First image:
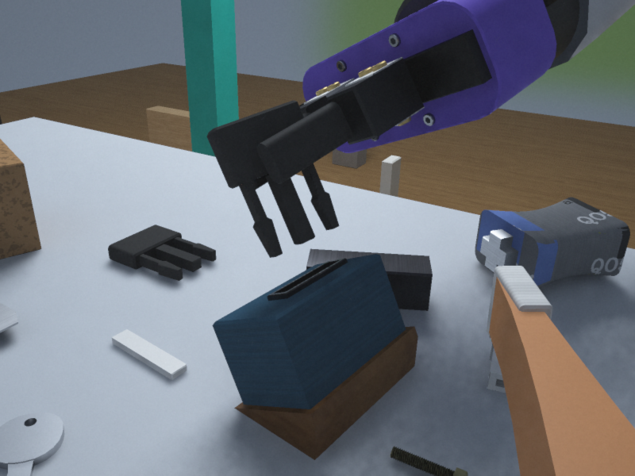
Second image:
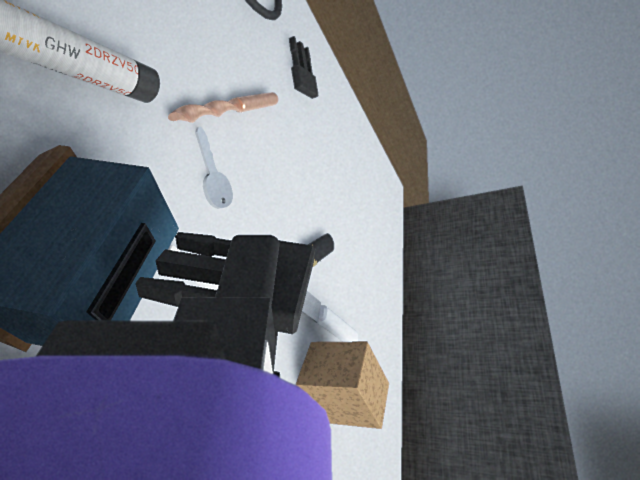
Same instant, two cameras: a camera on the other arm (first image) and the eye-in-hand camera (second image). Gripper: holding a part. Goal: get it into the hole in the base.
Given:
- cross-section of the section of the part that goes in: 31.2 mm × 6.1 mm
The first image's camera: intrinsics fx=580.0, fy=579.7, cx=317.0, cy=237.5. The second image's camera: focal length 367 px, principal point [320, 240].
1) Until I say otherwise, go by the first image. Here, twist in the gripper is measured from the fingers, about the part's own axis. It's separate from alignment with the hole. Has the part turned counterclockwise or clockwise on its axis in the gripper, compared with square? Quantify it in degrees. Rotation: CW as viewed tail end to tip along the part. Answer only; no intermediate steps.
Clockwise, 6°

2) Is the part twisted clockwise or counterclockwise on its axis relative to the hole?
Clockwise

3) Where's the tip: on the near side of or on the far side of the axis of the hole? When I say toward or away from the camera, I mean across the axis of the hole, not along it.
Near side

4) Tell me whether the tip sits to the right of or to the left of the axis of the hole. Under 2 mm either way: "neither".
Right

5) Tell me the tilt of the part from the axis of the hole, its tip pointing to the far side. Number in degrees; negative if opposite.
-1

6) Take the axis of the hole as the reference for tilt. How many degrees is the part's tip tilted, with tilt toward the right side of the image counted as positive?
3°
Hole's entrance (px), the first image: [307, 276]
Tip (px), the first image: [305, 241]
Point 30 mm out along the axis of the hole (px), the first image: [280, 201]
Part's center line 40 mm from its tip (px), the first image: [261, 138]
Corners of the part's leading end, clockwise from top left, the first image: [269, 257], [332, 227], [339, 225], [275, 257]
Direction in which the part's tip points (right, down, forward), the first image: [0.39, 0.92, 0.12]
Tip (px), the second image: [160, 261]
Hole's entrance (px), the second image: [128, 272]
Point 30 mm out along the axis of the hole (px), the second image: [211, 286]
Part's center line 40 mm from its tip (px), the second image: [281, 281]
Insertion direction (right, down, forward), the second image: [-0.98, -0.15, 0.11]
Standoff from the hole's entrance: 14 mm
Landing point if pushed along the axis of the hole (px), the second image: [122, 255]
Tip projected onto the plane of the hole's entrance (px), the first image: [317, 276]
